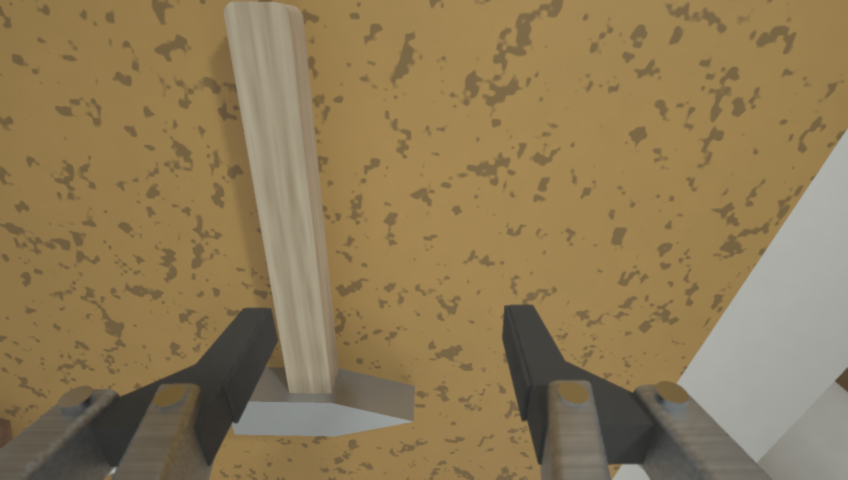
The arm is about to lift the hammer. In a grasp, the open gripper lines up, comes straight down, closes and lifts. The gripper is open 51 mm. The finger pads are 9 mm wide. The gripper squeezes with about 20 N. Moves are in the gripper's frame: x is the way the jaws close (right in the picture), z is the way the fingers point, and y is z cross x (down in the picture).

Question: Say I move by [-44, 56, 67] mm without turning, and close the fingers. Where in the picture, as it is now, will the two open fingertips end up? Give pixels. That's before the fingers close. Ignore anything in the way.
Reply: [248, 333] and [366, 331]

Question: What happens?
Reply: It's held firmly, and lifts cleanly.

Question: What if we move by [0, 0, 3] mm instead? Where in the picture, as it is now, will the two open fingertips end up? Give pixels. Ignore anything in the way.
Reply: [279, 315] and [500, 313]

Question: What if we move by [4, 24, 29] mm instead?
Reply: [331, 329] and [495, 327]

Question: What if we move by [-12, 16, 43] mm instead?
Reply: [288, 282] and [441, 280]

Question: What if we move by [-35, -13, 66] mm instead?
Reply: [231, 179] and [375, 177]

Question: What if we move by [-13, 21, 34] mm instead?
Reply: [280, 312] and [440, 310]
